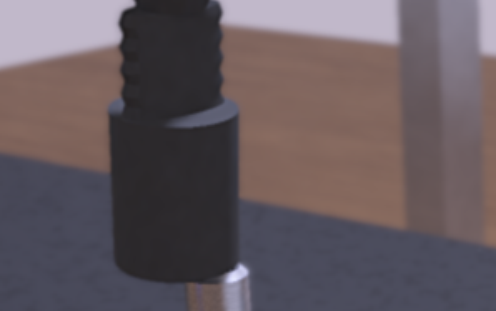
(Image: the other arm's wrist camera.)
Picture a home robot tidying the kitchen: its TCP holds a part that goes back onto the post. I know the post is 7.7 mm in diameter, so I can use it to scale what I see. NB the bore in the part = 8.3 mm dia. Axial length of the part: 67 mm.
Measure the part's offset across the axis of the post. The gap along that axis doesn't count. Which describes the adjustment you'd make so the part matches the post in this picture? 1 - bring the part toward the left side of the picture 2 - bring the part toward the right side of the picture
2

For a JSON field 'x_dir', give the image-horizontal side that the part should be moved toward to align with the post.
right

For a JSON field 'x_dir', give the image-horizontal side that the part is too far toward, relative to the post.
left

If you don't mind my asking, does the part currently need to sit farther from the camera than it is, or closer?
closer

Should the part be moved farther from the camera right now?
No

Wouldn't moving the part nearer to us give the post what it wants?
Yes

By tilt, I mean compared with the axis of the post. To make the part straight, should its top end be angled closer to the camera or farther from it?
It should be angled farther from the camera.

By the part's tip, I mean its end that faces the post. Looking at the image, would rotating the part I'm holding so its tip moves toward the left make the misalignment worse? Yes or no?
Yes

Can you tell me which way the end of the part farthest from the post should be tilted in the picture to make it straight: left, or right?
Left

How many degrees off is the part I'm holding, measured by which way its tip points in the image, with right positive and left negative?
-3°
